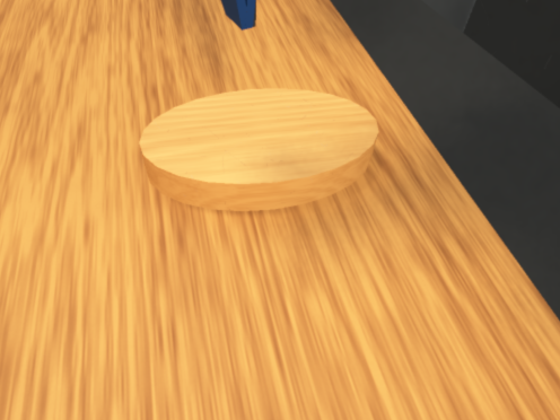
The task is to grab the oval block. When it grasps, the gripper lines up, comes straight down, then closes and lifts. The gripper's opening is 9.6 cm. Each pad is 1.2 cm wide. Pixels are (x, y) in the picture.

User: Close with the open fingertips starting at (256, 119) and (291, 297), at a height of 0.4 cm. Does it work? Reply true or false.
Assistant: false
